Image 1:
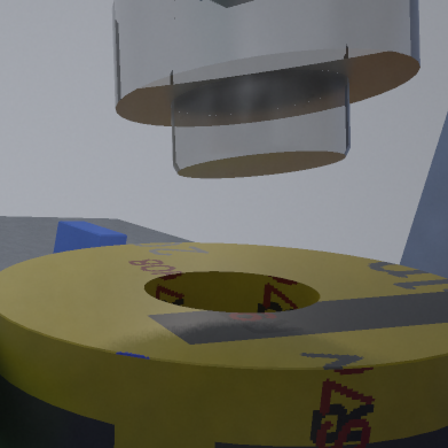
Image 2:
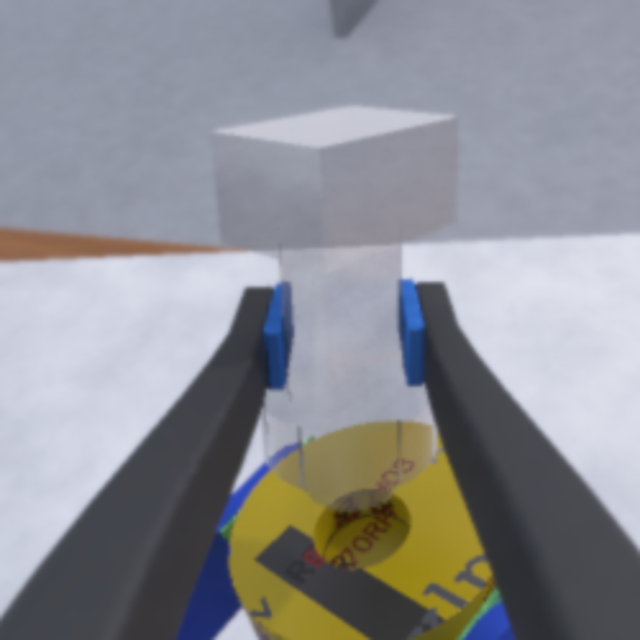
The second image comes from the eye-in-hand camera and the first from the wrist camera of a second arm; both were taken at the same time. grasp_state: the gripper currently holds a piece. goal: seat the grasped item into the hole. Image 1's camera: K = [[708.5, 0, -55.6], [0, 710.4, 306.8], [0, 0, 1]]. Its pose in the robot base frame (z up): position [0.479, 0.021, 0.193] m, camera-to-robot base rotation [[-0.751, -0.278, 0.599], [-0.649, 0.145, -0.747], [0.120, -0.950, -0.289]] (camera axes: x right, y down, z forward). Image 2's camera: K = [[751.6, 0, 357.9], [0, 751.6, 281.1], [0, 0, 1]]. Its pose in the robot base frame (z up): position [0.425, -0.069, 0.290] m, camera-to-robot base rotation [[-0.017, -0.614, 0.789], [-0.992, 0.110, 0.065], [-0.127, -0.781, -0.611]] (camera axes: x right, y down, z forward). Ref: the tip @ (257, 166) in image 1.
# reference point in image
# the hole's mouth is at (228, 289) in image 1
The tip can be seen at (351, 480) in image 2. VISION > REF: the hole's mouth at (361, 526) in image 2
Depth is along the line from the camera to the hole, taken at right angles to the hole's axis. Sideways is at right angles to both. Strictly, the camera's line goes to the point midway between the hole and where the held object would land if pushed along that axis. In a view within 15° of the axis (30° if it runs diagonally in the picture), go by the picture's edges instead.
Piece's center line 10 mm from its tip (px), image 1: (254, 66)
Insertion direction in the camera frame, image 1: [0.04, 0.96, 0.27]
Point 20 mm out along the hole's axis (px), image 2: (335, 442)
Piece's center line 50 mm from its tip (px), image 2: (340, 180)
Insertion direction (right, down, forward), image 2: [0.22, 0.84, 0.49]
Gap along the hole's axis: 13 mm
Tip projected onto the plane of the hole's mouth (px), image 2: (367, 533)
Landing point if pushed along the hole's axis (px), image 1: (248, 289)
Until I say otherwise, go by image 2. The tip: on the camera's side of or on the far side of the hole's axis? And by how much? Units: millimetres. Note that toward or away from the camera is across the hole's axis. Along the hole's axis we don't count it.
Camera's side, 2 mm
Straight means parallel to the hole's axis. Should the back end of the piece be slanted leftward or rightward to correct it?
It should be slanted leftward.
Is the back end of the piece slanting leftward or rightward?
It slants rightward.
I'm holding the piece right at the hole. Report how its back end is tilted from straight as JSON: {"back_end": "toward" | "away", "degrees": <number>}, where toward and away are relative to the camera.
{"back_end": "away", "degrees": 7}
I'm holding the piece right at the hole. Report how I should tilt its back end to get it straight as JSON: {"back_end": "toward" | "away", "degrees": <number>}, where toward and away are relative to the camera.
{"back_end": "toward", "degrees": 7}
